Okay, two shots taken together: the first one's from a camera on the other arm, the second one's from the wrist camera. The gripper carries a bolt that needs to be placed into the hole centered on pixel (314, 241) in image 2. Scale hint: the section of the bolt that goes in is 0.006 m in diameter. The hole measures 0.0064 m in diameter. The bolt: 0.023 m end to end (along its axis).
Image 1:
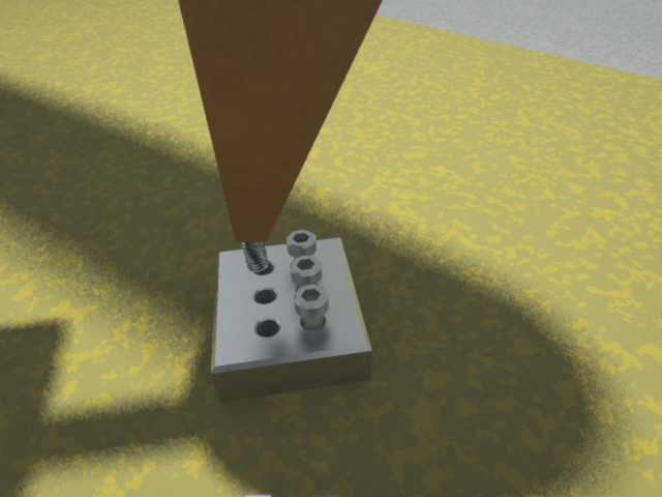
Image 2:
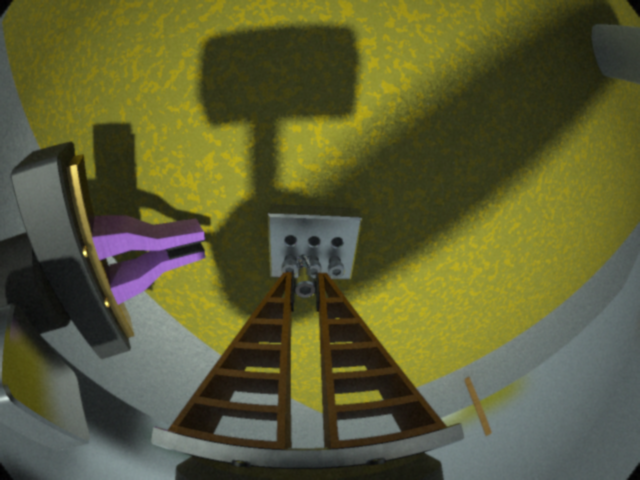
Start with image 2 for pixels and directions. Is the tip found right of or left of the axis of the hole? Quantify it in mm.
Left, 5.6 mm
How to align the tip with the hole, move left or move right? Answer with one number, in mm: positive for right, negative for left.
+5.6
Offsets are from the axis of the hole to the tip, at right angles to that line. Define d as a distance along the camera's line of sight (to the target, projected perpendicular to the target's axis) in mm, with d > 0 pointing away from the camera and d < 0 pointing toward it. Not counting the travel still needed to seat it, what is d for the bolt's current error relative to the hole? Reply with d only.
-0.7
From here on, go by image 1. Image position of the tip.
[257, 265]
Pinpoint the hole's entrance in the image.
[265, 295]
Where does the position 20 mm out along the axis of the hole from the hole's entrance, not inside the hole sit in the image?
[256, 242]
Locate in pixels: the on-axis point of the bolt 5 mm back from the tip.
[254, 251]
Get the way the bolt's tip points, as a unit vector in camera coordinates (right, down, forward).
[0.06, 0.79, 0.60]
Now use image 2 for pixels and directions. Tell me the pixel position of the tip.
[303, 258]
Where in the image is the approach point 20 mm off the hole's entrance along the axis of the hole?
[315, 263]
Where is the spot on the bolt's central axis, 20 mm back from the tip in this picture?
[305, 285]
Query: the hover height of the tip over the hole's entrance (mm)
16.5 mm
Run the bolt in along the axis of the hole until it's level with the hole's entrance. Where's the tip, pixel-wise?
[303, 240]
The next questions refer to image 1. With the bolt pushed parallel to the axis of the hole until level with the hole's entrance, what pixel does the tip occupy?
[265, 308]
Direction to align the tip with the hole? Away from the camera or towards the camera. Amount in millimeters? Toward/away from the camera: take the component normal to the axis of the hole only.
Away, 5.6 mm
